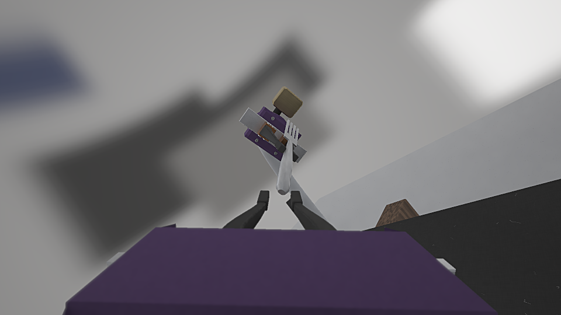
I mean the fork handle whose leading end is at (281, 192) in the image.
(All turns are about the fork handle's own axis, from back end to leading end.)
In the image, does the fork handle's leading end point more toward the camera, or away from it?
Toward
